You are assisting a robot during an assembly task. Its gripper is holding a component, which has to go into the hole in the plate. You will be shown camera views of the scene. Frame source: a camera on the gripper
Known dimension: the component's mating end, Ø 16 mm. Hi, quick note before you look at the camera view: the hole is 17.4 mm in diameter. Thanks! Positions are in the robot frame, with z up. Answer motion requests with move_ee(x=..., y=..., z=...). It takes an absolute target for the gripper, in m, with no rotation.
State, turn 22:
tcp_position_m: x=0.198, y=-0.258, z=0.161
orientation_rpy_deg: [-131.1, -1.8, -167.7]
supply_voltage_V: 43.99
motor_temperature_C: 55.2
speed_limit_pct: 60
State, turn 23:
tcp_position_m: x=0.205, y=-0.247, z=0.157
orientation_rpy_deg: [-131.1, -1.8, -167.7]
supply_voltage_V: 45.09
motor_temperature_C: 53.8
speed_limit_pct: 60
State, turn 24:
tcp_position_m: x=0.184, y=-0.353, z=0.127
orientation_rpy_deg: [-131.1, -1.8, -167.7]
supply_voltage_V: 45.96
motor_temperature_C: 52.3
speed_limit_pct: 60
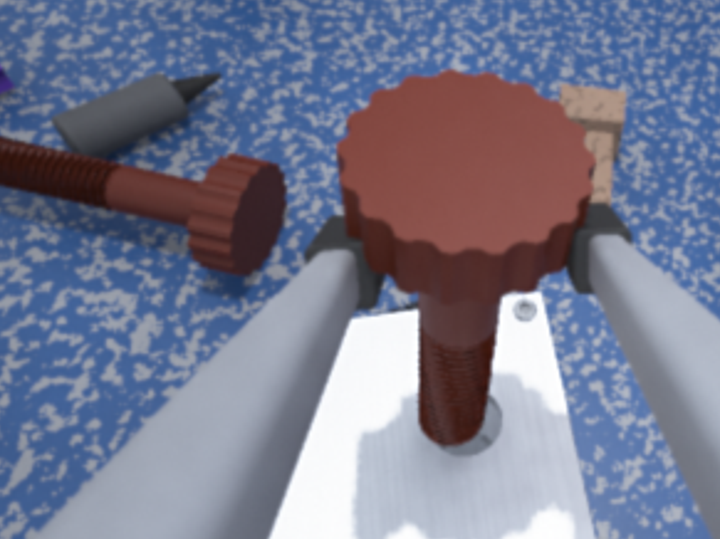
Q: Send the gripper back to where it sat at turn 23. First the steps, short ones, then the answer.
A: Now at x=0.184, y=-0.353, z=0.127
Move by x=0.021, y=0.106, z=0.030
x: 0.184 + 0.021 = 0.205
y: -0.353 + 0.106 = -0.247
z: 0.127 + 0.030 = 0.157
Answer: move_ee(x=0.205, y=-0.247, z=0.157)
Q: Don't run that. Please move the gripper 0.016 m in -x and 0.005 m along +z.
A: move_ee(x=0.168, y=-0.353, z=0.132)
